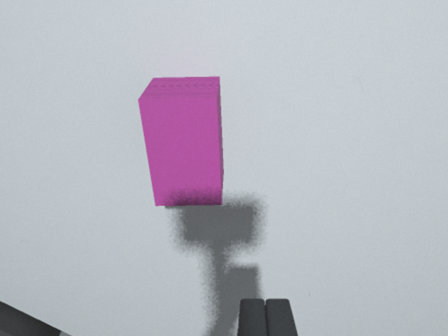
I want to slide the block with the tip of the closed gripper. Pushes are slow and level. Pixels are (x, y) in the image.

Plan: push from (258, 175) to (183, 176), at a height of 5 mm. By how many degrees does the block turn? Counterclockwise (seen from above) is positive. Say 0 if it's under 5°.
-47
